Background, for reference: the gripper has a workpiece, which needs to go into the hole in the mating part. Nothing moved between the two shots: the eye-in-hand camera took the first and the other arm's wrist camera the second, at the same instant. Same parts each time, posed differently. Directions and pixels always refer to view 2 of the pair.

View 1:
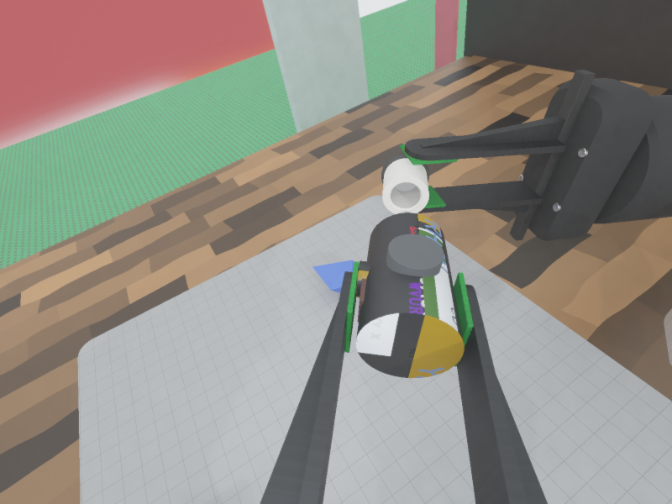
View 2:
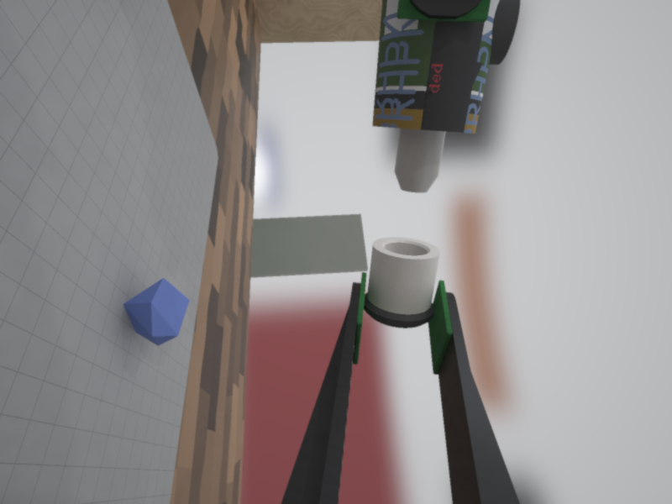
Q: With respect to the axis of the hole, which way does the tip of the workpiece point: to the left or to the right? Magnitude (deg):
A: 0°

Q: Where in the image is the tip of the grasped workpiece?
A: (413,190)

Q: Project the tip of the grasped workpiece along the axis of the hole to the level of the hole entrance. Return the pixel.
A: (406,247)

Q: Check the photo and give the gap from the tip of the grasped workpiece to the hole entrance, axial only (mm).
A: 20.2

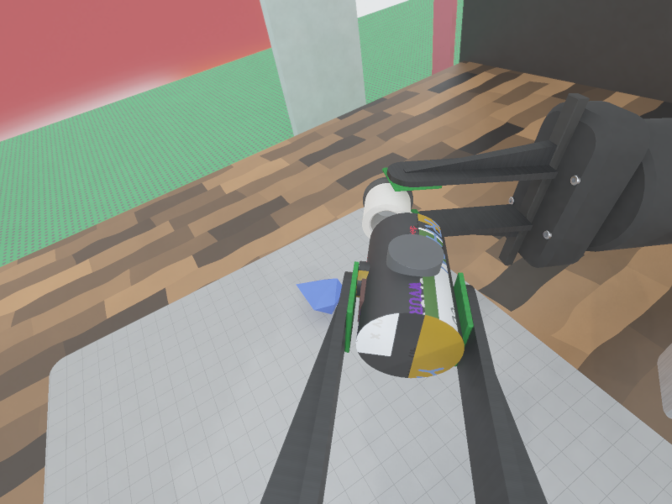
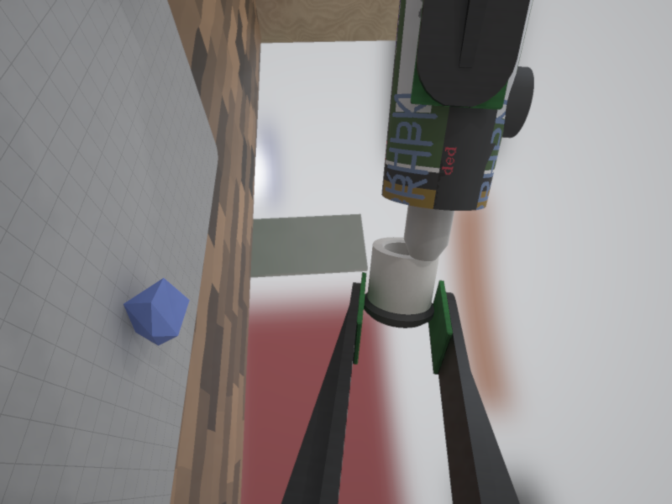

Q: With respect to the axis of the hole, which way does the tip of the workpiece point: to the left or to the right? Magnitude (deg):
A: 0°

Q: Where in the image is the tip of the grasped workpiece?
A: (423,256)

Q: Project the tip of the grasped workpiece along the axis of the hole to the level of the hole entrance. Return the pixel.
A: (423,256)

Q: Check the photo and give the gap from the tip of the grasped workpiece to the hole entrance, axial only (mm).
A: 0.2

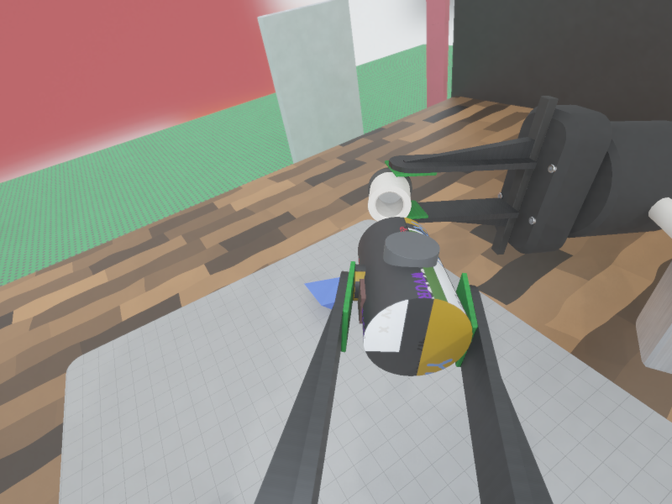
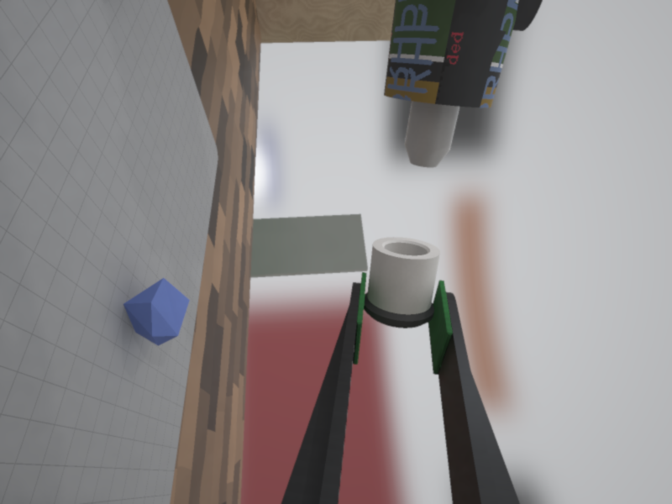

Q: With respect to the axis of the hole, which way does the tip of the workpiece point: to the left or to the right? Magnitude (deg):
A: 3° left

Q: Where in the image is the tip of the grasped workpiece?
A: (423,163)

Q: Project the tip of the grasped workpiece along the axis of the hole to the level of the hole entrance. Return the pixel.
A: (411,247)

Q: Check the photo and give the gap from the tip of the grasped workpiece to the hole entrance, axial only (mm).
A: 29.0
